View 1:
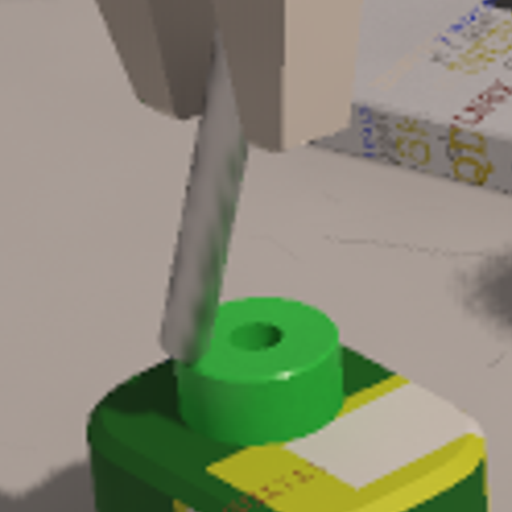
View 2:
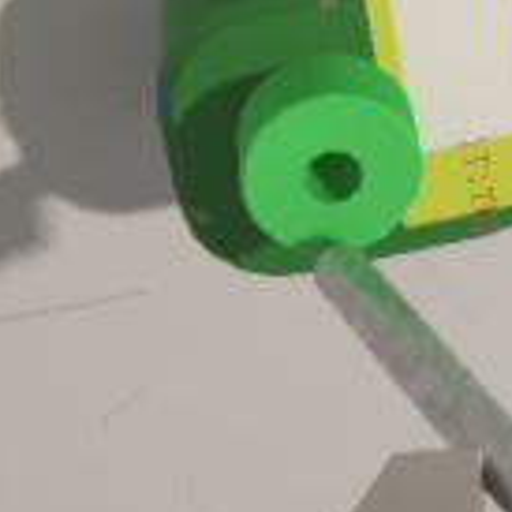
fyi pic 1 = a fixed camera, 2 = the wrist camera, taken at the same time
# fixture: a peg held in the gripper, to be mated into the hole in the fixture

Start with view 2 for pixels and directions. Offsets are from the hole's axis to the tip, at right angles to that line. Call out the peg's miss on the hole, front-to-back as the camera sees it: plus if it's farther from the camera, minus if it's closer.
+8.8 mm

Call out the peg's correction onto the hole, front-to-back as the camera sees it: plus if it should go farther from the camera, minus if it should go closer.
-8.8 mm

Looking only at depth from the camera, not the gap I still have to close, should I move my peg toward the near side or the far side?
Toward the near side.

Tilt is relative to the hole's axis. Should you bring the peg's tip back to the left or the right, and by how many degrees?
The right, 21°

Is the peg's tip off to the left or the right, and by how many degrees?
The left, 21°
